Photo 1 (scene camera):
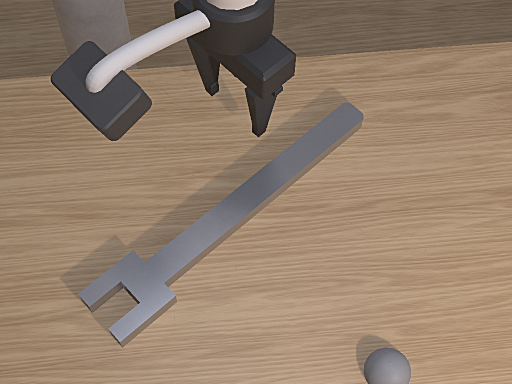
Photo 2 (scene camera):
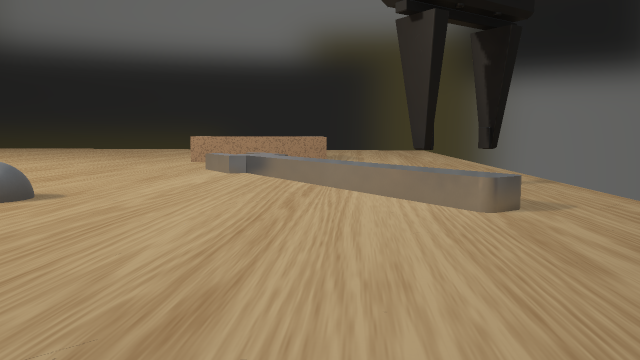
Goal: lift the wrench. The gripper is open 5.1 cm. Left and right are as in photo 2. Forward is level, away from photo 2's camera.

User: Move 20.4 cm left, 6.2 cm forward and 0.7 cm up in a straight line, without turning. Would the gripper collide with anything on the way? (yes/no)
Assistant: no
